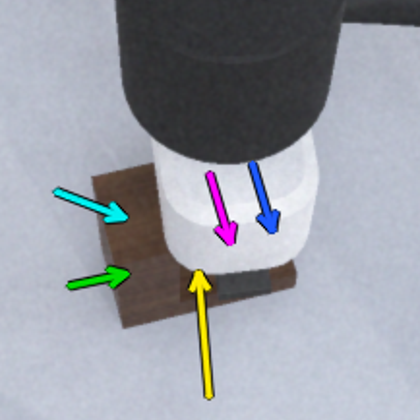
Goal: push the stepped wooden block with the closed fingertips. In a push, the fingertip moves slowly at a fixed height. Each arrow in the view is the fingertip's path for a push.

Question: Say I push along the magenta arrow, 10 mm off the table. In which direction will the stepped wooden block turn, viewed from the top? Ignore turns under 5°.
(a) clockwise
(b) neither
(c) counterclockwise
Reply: a
